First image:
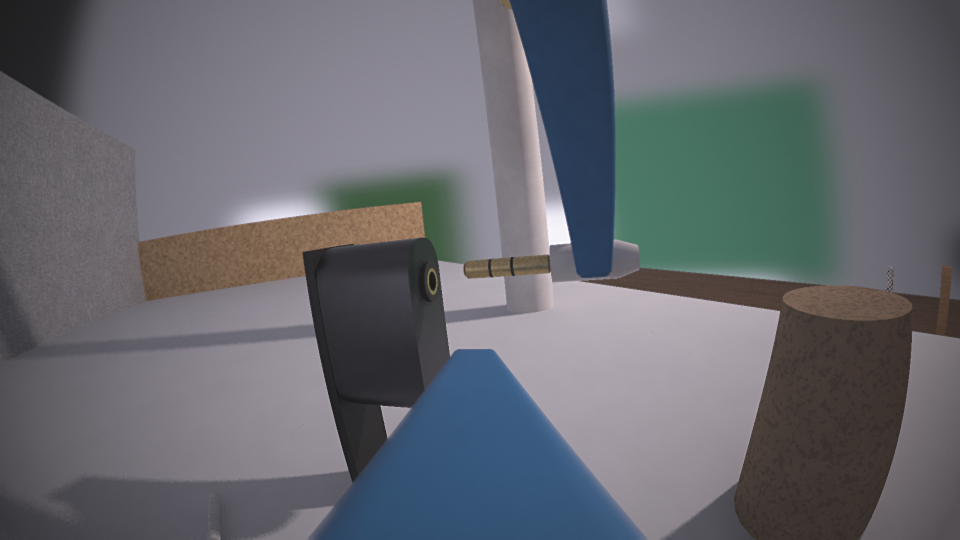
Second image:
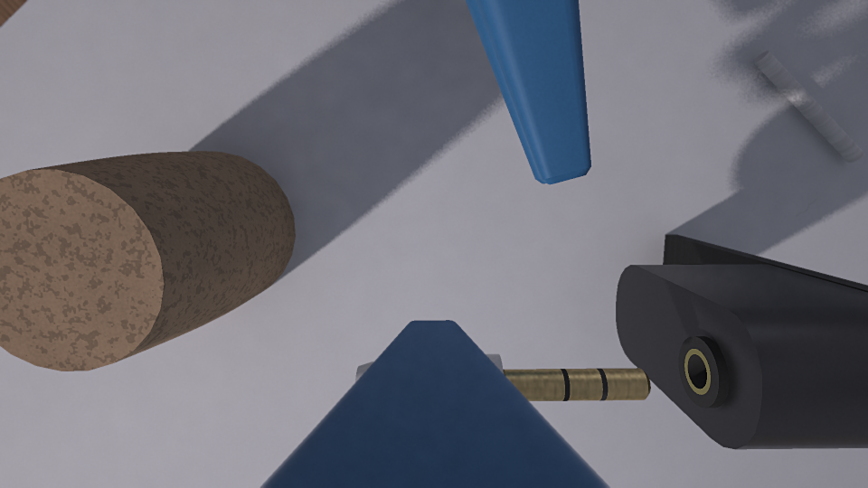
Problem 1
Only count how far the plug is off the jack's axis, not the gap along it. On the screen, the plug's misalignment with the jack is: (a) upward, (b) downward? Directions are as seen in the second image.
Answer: (b) downward

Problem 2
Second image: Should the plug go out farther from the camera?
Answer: Yes

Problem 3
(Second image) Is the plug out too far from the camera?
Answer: No
